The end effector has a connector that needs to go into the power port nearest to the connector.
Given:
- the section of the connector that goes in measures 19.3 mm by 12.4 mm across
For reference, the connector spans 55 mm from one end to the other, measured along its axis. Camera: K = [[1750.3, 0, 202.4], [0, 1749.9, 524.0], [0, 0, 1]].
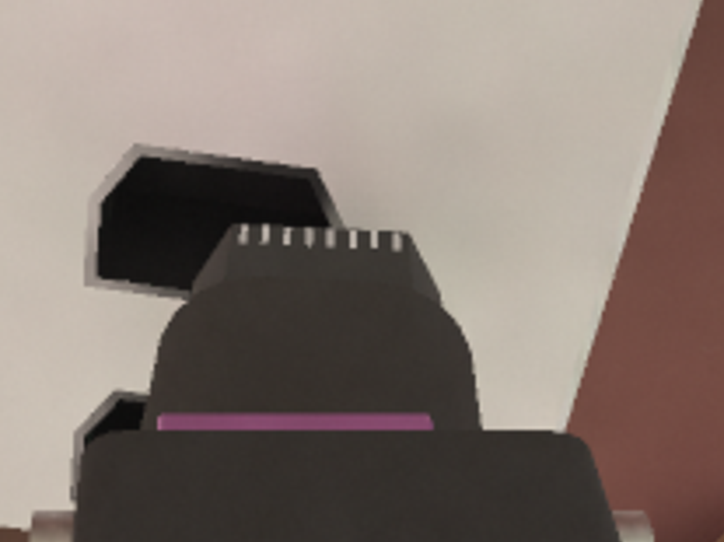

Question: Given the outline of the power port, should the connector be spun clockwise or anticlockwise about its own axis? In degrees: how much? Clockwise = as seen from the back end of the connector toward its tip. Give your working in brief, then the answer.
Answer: Across its tip, its midline runs from (193, 294) to (439, 306)
Matched to the power port, that would run from (194, 284) to (437, 317)
So it's rolled about 6° anticlockwise
Answer: Clockwise, 6°
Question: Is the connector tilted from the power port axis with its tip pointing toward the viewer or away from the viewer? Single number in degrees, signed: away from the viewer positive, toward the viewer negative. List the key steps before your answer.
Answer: If it were straight, the connector would be seen about 36° from end-on
It's seen about 24° from end-on
Its back end leans 36 - 24 = 12° toward the viewer, so its tip points away from the viewer
Answer: 12
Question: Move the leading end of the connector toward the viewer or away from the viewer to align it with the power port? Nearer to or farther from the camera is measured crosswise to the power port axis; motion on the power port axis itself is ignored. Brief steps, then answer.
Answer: Tip at (316, 300), power port at (216, 232)
Gap along the axis ≈ 9.4 mm
Pushed straight in, it lands at (322, 232)
Its miss has a component of 12.6 px toward the viewer
Scale that way ≈ 10.09 px/mm
Offset = 12.6 / 10.09 = 1.2 mm
Answer: Away
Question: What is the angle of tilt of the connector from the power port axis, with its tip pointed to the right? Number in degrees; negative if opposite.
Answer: -1
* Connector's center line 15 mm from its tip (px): (312, 386)
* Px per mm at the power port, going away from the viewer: 10.0
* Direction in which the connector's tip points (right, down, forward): [0.07, -0.52, 0.85]
